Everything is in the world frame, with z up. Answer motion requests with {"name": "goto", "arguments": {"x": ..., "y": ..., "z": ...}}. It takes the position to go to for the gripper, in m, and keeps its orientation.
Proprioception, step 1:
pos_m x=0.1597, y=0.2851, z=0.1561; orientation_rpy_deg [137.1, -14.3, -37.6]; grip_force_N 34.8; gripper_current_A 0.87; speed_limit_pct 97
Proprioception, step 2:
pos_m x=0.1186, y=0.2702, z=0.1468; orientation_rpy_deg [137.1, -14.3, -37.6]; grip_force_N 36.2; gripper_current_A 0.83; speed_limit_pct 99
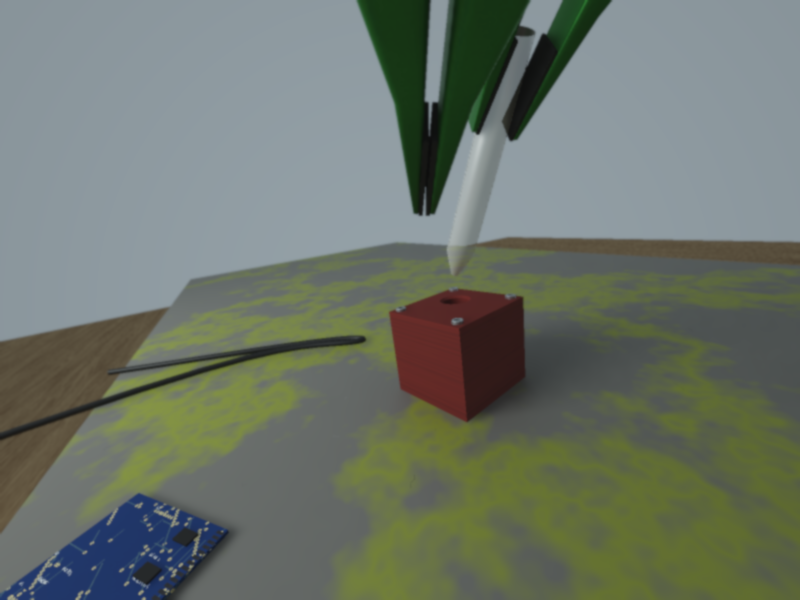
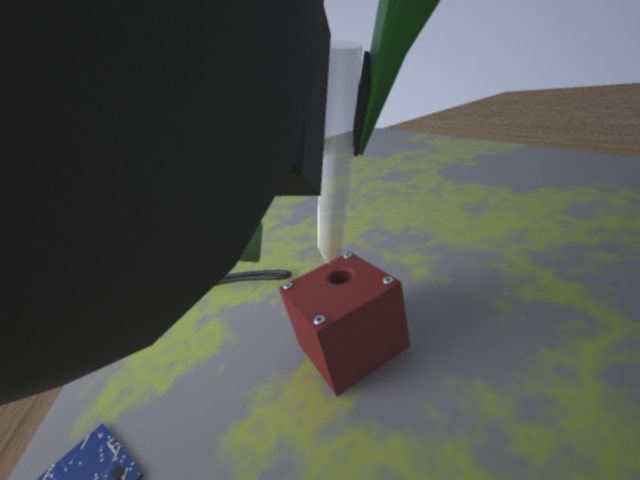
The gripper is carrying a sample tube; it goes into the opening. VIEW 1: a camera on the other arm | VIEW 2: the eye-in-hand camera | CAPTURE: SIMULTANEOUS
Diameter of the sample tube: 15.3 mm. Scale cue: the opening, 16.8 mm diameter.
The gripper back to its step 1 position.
{"name": "goto", "arguments": {"x": 0.1597, "y": 0.2851, "z": 0.1561}}
